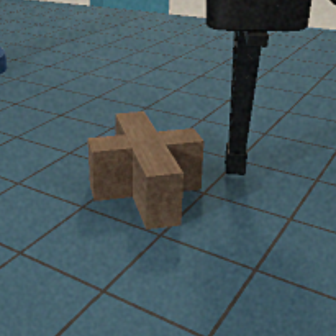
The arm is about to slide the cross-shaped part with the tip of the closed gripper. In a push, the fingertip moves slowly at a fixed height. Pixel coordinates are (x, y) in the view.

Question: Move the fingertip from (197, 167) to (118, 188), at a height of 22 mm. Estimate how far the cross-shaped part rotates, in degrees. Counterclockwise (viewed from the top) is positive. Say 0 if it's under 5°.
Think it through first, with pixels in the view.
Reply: In the view, it goes mostly left.
The center of mass is at (144, 164). Projected to the push's height, it's at (145, 155).
The push's line passes below the center of mass.
Pushing left, below the center of mass, turns it clockwise.
Answer: -41
